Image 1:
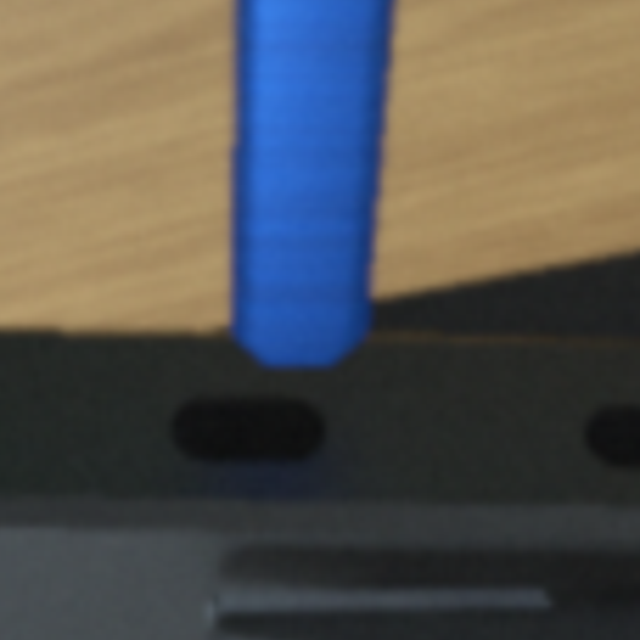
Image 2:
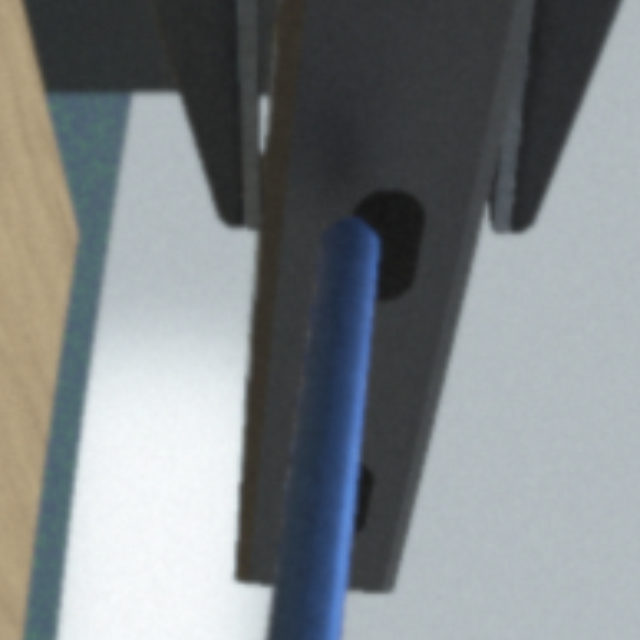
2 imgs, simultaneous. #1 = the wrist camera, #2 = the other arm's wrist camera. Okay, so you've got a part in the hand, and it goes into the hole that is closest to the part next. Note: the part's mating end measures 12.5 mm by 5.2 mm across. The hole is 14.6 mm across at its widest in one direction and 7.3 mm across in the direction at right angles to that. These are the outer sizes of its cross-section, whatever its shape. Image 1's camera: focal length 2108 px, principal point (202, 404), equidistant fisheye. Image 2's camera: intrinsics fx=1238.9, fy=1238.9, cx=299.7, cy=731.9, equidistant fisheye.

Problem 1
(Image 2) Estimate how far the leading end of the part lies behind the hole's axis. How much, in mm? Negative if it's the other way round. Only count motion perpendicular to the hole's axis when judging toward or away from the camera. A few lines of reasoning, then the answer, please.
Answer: Image 2: leading end at (347, 247), hole at (384, 247)
Image 1: leading end at (298, 352), hole at (248, 429)
Let g be the gap along the axis, d the offset away from image 2's camera, and s the offset to the right in image 2
s ≈ -3.6 mm
In image 2 it looks -0.2 mm out along the axis: 0.59 g + 0.81 d + 0.02 s = -0.2
In image 1 it looks 3.8 mm across the axis (right is positive): -0.97 d + 0.26 s = 3.8
Solving: g = 6.5 mm, d = -4.9 mm
Answer: -4.9

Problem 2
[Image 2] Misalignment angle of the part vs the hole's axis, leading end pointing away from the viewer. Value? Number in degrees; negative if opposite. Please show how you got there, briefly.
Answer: If it were straight, the part would be seen about 36° from end-on
It's seen about 38° from end-on
Its tail end leans 38 - 36 = 2° away from the viewer, so its leading end points toward the viewer
Answer: -2

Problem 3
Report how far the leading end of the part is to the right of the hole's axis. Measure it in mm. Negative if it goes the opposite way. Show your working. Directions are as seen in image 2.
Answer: Leading end at (347, 247), hole at (384, 247)
Gap along the axis ≈ 6.5 mm
Pushed straight in, it lands at (346, 209)
Its miss has a component of 35.9 px to the left
Scale that way ≈ 10.05 px/mm
Offset = 35.9 / 10.05 = 3.6 mm
Answer: -3.6

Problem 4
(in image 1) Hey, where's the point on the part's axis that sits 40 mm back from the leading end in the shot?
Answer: (314, 25)

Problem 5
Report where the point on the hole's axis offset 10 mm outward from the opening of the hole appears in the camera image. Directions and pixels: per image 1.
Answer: (254, 369)

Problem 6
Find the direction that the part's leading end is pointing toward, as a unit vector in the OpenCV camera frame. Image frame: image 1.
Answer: [0.00, 0.61, 0.79]

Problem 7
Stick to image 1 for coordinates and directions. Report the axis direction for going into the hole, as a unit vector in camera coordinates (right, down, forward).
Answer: [-0.04, 0.54, 0.84]

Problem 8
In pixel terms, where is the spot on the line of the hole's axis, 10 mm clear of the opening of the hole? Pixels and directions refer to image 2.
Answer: (388, 308)

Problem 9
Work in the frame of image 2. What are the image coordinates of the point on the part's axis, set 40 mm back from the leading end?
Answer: (308, 581)

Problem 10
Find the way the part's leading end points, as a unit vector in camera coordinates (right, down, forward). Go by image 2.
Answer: [0.10, -0.87, 0.49]

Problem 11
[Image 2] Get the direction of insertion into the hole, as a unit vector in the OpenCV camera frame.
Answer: [0.01, -0.85, 0.52]

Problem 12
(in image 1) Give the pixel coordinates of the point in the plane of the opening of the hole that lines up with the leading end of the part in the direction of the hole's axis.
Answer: (293, 391)

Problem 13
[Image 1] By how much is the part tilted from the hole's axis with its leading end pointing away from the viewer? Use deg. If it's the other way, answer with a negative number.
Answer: -4

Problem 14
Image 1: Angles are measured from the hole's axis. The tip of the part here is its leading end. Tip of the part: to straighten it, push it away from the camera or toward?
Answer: Away

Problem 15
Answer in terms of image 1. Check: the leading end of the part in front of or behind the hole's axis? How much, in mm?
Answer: Behind, 4.8 mm

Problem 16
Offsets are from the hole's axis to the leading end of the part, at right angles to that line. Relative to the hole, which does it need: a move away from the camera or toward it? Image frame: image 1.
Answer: toward

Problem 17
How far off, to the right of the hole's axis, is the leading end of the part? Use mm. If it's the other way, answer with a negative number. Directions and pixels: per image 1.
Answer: 3.7

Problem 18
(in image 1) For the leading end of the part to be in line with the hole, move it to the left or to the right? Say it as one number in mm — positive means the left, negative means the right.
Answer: 3.7
